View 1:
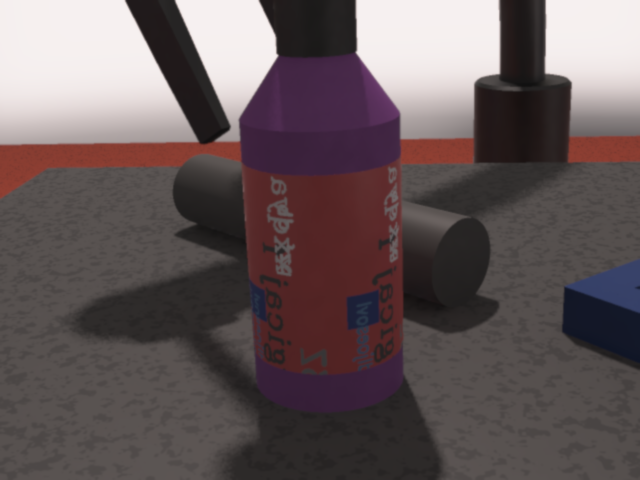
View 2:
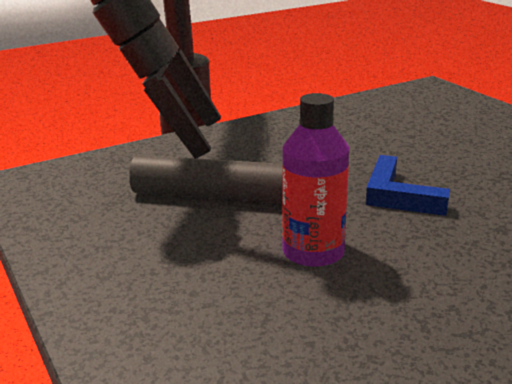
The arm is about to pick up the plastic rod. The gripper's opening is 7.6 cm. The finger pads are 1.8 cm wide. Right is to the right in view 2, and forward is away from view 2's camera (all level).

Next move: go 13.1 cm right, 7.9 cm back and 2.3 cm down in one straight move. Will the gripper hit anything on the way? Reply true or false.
true
